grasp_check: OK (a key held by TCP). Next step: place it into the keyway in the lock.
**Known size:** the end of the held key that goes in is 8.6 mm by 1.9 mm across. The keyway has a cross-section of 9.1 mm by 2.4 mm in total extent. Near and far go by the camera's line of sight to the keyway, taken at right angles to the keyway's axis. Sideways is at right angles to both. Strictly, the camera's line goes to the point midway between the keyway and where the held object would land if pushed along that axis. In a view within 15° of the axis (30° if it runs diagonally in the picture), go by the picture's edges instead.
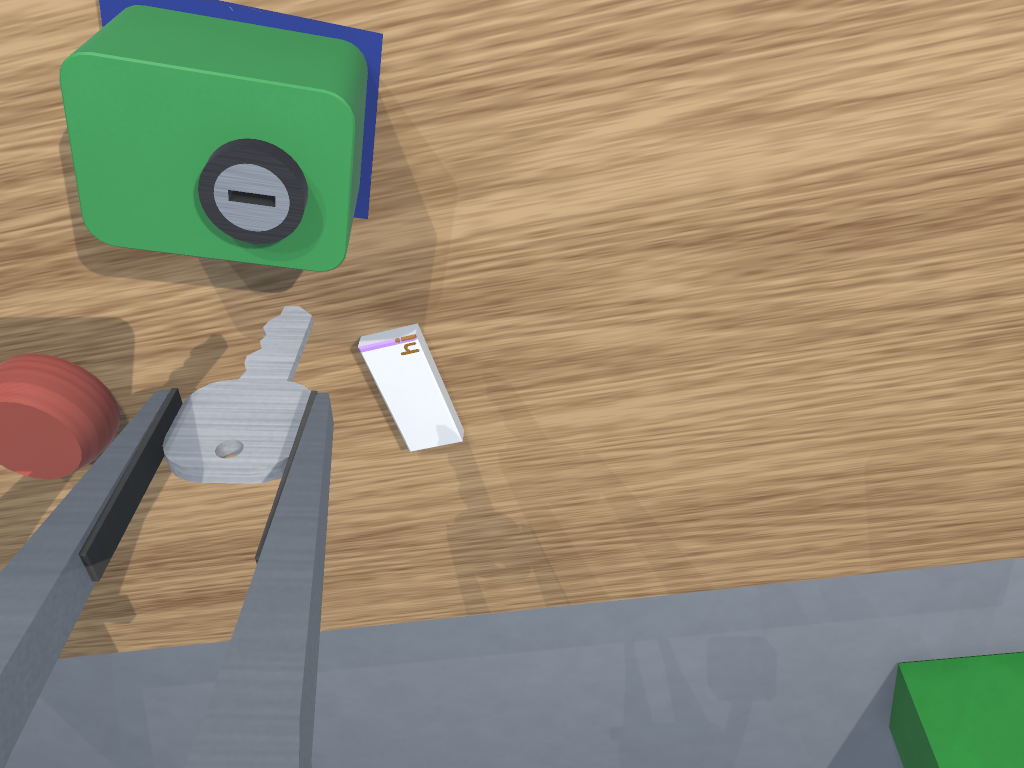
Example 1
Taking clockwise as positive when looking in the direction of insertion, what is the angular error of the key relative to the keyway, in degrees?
-10°

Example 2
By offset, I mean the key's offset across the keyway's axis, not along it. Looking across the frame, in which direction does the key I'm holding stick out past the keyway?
To the right.

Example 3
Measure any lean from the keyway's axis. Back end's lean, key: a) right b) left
b

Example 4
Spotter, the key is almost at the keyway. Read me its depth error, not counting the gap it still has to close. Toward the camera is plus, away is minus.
-6 mm
